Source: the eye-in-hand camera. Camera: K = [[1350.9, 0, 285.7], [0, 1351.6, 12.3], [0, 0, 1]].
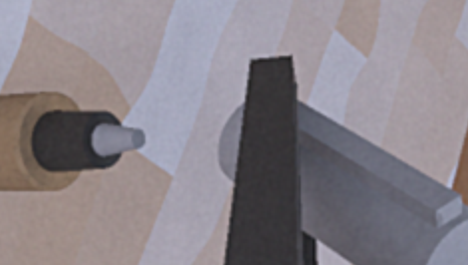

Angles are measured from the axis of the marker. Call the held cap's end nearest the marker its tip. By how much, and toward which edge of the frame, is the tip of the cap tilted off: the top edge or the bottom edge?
24° toward the top edge

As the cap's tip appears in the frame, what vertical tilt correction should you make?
Tip tilted down

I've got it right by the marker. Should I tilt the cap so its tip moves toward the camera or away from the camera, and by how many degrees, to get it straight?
Tip toward the camera, 10°

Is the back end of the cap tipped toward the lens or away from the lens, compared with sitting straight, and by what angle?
Toward the lens, 10°

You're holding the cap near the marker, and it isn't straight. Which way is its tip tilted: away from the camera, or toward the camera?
away

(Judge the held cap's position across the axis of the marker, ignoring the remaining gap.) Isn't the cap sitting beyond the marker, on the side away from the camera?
Yes
